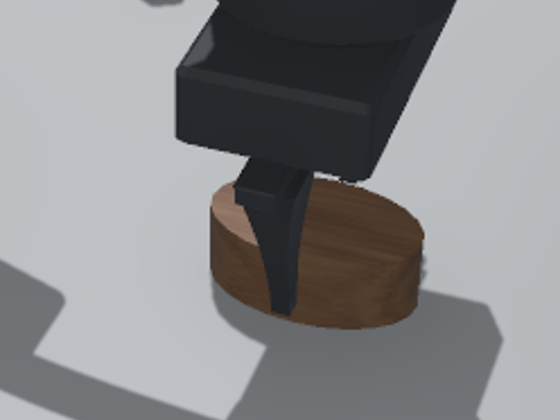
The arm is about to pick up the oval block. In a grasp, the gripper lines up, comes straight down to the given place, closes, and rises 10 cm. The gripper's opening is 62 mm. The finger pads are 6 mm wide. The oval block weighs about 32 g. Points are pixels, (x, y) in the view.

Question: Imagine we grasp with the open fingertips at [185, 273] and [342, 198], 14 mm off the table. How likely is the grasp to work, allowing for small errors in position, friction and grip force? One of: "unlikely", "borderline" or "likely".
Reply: borderline
